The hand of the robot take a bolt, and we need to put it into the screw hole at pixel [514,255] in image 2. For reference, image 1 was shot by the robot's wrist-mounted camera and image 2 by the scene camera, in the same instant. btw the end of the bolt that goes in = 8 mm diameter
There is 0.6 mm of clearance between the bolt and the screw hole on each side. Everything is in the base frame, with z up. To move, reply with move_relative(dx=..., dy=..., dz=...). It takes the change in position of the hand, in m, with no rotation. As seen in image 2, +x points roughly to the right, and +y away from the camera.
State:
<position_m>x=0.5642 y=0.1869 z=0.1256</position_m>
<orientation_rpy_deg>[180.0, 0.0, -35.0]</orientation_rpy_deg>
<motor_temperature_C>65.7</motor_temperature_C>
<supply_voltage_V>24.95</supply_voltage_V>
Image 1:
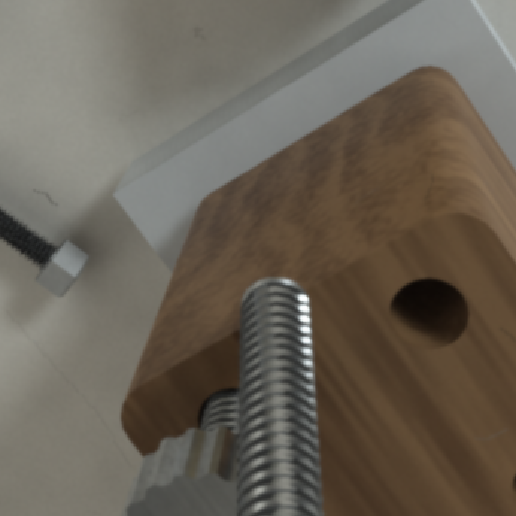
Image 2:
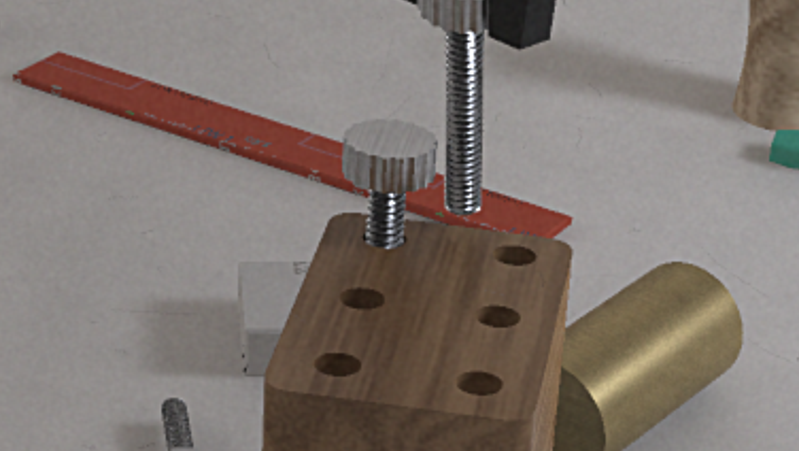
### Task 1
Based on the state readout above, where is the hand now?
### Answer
x=0.5642 y=0.1869 z=0.1256
